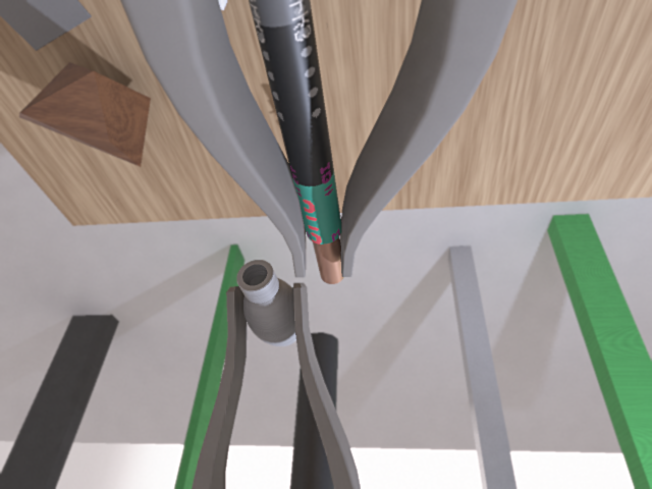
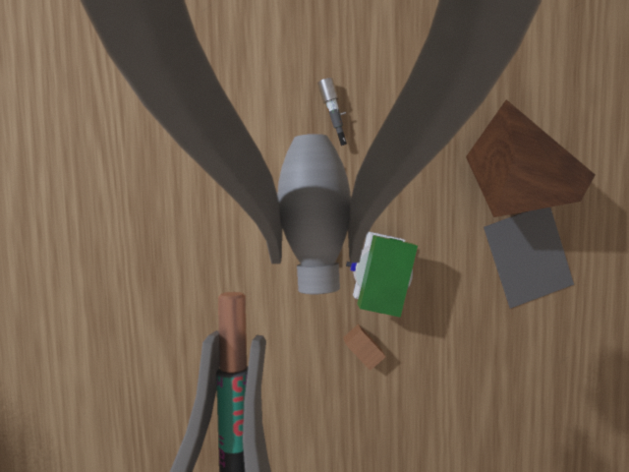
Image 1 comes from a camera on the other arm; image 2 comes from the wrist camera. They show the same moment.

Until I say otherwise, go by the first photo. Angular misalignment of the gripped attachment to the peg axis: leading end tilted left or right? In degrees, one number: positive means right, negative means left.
-2
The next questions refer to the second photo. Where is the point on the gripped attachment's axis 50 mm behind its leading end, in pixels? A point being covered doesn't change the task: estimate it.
(310, 138)
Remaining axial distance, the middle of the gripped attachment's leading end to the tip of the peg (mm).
0.4 mm
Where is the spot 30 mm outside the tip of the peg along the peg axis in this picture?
(229, 202)
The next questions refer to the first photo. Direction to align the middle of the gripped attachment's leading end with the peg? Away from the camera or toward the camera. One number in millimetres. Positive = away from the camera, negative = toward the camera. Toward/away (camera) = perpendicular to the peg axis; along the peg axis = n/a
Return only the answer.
-11.0
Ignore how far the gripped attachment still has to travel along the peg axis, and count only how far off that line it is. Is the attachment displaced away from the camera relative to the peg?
Yes
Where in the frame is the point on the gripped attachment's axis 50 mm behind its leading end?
(286, 333)
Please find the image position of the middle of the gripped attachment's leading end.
(254, 274)
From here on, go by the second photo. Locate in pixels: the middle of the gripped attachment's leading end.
(319, 290)
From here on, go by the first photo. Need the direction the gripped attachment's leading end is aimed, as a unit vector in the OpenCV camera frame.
[-0.16, -0.59, -0.79]
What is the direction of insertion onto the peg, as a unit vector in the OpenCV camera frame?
[-0.12, -0.60, -0.80]
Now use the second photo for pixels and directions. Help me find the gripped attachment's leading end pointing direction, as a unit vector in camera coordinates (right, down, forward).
[0.06, 1.00, 0.06]
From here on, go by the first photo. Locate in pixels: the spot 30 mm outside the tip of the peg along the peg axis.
(340, 314)
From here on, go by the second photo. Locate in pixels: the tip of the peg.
(231, 294)
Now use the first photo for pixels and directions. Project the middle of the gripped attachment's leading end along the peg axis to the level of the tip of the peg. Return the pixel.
(254, 274)
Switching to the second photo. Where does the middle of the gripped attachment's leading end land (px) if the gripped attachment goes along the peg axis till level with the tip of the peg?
(319, 291)
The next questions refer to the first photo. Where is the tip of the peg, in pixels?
(332, 274)
